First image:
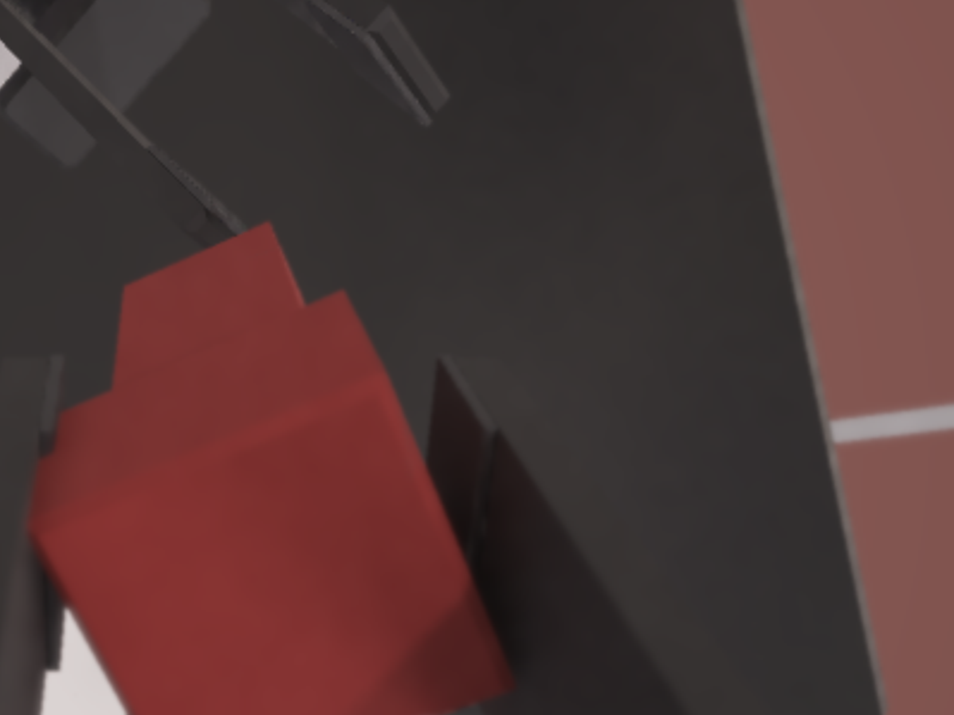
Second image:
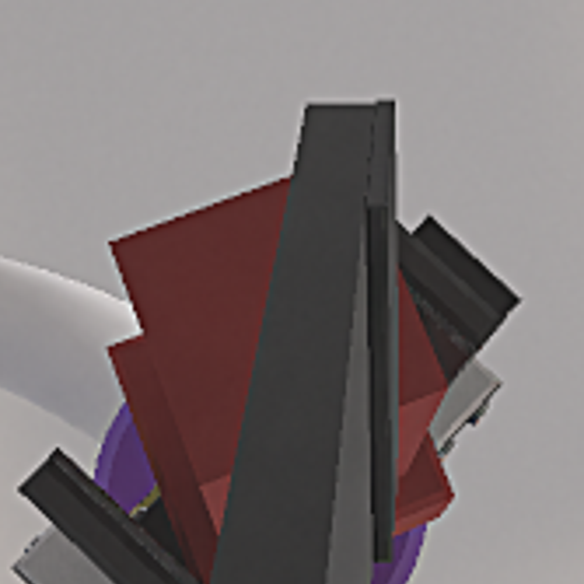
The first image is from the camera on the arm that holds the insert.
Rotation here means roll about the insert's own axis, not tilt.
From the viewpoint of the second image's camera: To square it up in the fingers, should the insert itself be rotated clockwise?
No
